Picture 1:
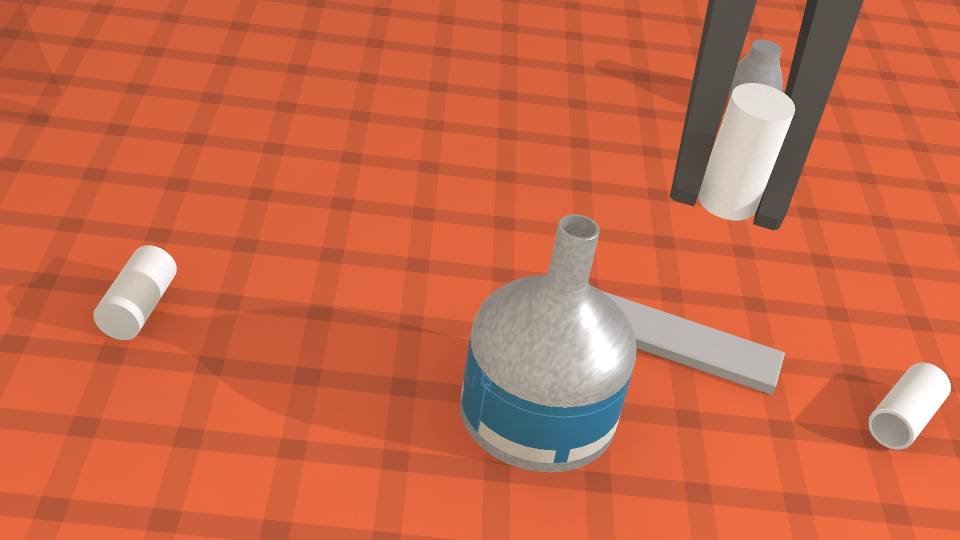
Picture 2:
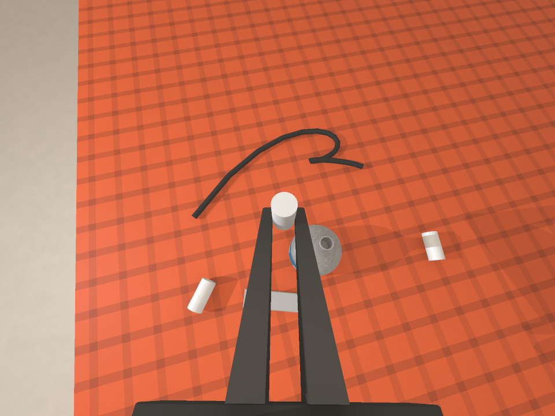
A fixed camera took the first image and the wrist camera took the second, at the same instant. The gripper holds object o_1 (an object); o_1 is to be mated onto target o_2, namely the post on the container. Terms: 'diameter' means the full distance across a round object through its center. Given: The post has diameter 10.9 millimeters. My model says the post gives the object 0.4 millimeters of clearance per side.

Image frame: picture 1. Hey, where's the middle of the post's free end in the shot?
[579, 226]
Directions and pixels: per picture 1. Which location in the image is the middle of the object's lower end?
[726, 201]
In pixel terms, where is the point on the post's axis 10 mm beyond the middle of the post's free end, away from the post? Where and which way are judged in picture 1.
[586, 195]
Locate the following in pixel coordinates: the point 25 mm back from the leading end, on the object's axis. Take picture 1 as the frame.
[758, 114]
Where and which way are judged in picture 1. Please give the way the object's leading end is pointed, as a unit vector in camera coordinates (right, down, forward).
[-0.15, 0.73, 0.67]
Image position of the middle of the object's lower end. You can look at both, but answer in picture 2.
[283, 219]
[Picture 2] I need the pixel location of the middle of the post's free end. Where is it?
[326, 242]
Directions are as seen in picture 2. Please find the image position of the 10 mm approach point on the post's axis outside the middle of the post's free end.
[330, 240]
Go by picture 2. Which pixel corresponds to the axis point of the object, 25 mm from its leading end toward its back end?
[284, 206]
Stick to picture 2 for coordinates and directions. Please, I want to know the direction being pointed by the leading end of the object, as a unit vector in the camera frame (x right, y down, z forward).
[0.01, 0.34, 0.94]
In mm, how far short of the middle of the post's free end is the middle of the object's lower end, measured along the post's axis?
26 mm
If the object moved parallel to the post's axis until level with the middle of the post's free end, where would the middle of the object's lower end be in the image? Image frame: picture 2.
[281, 228]
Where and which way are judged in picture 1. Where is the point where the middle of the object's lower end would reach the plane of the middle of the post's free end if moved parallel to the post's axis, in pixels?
[700, 286]
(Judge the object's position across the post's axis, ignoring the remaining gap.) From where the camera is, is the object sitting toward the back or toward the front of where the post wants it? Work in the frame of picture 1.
front
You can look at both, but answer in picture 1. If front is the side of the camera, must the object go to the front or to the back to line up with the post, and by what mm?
To the back, 12 mm.
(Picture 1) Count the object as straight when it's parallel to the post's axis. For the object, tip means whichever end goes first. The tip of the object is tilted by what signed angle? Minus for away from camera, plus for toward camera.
-2.2°
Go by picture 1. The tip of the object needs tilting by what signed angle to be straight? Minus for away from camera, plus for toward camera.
+2.2°
